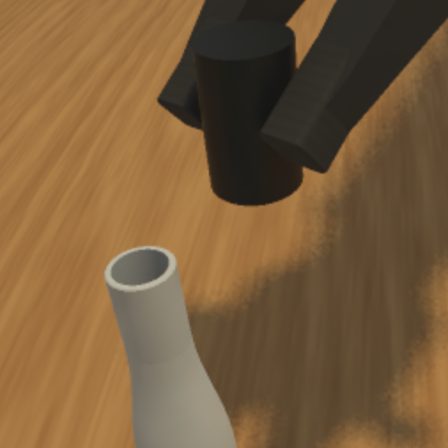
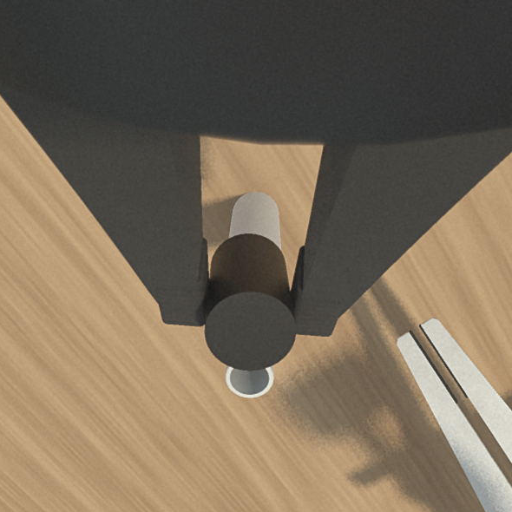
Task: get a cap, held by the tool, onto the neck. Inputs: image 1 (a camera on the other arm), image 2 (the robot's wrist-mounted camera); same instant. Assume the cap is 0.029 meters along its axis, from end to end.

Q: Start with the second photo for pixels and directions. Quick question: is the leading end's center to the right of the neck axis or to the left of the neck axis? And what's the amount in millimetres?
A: 1.5 mm left
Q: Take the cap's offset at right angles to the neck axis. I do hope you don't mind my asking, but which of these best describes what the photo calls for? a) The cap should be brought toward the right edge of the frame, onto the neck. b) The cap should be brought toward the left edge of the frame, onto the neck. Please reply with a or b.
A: a
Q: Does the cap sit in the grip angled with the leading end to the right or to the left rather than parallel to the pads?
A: left
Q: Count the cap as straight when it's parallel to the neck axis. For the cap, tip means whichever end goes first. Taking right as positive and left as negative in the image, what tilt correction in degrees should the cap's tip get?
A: 2.2°
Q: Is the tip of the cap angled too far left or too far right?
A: Too far left
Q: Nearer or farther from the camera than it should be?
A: nearer
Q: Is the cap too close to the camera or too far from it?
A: Too close
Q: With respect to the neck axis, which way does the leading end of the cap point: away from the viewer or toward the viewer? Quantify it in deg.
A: 1.5 degrees toward
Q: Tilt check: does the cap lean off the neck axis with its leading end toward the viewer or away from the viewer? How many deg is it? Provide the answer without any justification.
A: 1.5 degrees toward
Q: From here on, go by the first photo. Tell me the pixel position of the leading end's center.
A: (257, 180)
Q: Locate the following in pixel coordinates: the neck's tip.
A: (139, 266)
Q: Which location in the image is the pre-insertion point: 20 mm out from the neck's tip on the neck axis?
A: (115, 160)
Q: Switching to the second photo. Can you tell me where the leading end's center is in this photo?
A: (248, 268)
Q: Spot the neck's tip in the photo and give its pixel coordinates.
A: (249, 378)
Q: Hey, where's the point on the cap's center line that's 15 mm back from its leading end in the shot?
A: (249, 298)
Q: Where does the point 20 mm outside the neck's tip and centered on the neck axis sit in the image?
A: (247, 428)
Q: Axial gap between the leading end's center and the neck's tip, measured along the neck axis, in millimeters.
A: 0.5 mm
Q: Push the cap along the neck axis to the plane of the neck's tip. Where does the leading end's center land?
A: (248, 267)
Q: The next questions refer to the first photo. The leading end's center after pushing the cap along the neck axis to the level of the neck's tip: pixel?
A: (257, 183)
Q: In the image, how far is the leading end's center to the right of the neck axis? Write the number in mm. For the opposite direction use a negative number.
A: 22.5
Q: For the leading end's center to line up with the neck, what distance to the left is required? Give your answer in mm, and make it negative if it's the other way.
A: 22.5
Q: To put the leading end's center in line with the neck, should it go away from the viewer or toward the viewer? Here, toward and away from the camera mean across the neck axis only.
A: toward
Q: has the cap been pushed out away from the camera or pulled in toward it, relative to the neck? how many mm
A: pushed out away from the camera, 20.0 mm
